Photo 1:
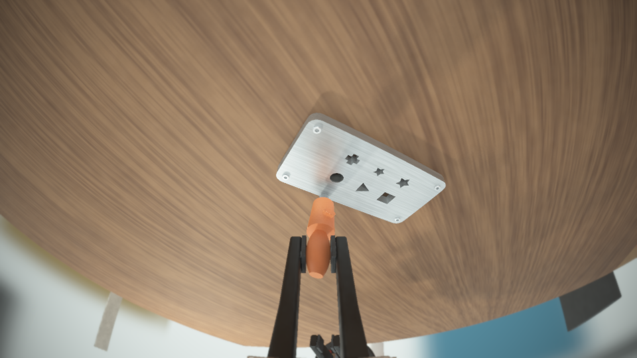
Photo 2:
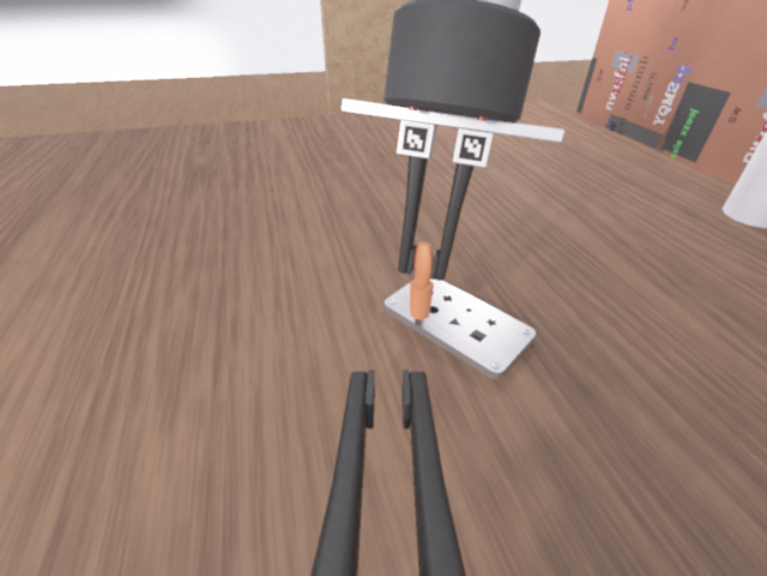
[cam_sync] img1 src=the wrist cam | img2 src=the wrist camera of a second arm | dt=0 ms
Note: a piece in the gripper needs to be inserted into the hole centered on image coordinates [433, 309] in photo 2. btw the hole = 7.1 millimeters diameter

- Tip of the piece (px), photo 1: (324, 197)
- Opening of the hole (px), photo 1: (336, 177)
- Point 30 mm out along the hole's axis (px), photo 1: (336, 222)
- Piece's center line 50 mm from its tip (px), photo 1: (317, 266)
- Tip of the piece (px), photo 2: (419, 322)
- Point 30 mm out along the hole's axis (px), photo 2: (437, 274)
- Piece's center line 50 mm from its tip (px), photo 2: (424, 252)
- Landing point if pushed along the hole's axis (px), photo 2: (419, 324)
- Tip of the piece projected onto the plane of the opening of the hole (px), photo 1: (324, 196)
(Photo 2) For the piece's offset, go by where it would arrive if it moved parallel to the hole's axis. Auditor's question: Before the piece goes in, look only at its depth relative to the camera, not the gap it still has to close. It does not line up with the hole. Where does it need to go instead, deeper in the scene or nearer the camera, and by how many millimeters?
Deeper in the scene, 15.6 mm
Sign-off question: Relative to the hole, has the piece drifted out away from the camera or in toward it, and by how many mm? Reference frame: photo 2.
In toward the camera, 15.6 mm
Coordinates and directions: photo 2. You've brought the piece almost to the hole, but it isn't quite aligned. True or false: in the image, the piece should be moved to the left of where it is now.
False
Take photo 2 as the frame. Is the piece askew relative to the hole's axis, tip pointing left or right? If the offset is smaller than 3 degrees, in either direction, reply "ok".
ok
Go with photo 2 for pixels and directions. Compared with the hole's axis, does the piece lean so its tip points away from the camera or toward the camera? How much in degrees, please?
Toward, 10 degrees
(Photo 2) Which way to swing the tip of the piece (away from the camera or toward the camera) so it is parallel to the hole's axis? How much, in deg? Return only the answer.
Away, 10 degrees
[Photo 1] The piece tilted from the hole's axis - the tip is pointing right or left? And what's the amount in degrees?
Right, 2 degrees
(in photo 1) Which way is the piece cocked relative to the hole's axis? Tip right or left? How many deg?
Right, 2 degrees
